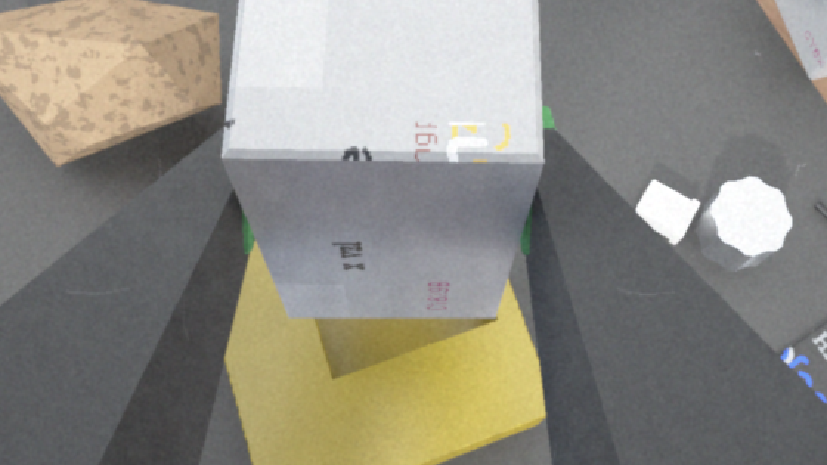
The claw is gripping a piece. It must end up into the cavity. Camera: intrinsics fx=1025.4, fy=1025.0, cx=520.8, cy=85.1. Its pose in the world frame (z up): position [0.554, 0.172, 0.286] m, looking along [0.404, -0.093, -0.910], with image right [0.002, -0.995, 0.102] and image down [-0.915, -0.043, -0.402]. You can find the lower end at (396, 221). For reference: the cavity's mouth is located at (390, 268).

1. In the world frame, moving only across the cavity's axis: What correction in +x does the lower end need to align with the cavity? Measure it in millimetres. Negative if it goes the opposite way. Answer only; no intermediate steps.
+6

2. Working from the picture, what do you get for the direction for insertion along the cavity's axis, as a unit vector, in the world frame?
[0.00, 0.00, -1.00]

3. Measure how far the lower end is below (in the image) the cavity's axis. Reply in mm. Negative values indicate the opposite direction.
+6

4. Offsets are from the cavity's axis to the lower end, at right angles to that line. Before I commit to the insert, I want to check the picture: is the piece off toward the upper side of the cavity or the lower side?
It's off toward the lower side in the picture.

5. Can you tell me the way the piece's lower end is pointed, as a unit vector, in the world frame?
[-0.05, 0.00, -1.00]

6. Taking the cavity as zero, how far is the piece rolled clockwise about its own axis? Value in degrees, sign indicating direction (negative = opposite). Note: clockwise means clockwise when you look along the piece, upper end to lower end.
+20

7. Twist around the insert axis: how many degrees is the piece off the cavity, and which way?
20°, clockwise

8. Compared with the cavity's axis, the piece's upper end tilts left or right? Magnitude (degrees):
0 degrees

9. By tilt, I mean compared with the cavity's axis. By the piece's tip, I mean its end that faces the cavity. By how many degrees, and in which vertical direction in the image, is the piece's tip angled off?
3° down

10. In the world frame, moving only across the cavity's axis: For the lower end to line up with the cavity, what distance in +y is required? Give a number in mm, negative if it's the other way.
+2
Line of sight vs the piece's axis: 19 degrees
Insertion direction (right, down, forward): [-0.10, 0.40, 0.91]
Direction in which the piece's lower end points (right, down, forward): [-0.10, 0.44, 0.89]
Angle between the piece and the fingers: 49 degrees
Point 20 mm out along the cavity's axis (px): (389, 248)
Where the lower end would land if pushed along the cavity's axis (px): (398, 290)
